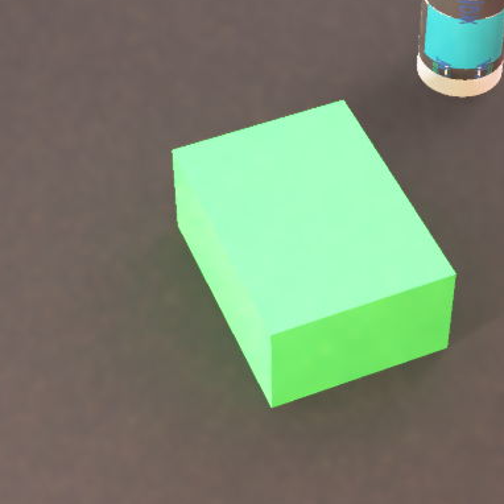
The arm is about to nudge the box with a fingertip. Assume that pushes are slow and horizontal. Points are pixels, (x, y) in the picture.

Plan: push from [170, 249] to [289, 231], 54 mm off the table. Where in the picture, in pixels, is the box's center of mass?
[308, 248]

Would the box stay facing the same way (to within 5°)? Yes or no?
Yes
